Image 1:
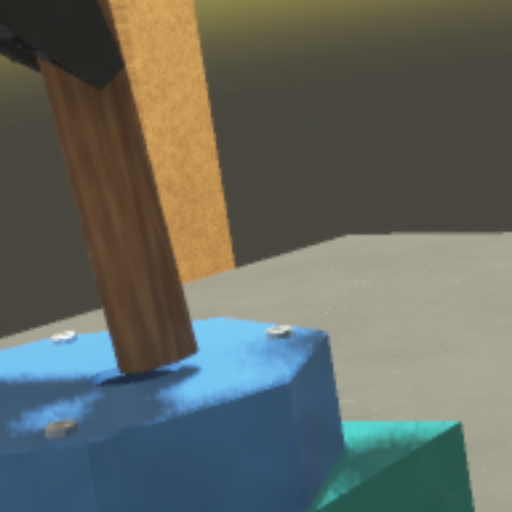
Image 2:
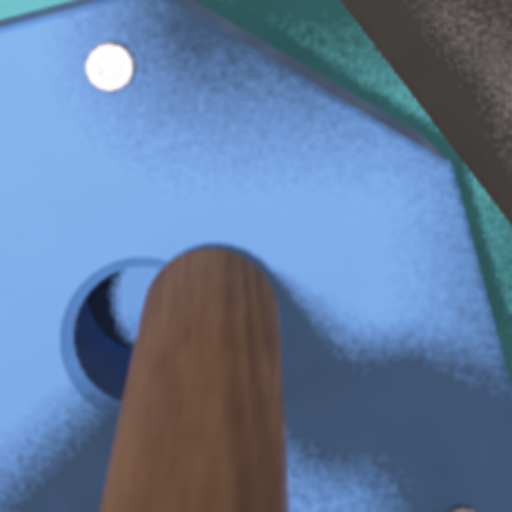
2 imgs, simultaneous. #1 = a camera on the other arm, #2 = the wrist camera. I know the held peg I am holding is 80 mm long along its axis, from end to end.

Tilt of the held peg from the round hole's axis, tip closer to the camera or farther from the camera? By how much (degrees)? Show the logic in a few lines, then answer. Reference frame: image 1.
If it were straight, the held peg would be seen about 79° from end-on
It's seen about 80° from end-on
Its rear end leans 80 - 79 = 1° farther from the camera, so its tip points closer to the camera
Answer: 1° closer
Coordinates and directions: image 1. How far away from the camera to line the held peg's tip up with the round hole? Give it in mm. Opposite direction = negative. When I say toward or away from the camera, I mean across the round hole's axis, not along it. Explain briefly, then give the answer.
Image 1: tip at (159, 360), round hole at (134, 372)
Image 2: tip at (210, 316), round hole at (141, 339)
Let g be the gap along the axis, d the offset away from image 1's camera, and s the offset to the right in image 1
s ≈ 4.2 mm
In image 1 it looks 1.2 mm out along the axis: 0.98 g + 0.2 d = 1.2
In image 2 it looks 6.2 mm across the axis (right is positive): -1.0 d + 0.09 s = 6.2
Solving: g = 2.4 mm, d = -5.8 mm
Answer: 5.8
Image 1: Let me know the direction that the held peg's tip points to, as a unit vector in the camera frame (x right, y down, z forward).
[0.23, 0.97, 0.10]
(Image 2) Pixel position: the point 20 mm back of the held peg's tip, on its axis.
(203, 406)
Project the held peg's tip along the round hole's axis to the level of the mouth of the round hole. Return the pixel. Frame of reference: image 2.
(210, 308)
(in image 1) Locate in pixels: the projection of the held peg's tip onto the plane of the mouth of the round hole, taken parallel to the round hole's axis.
(161, 375)
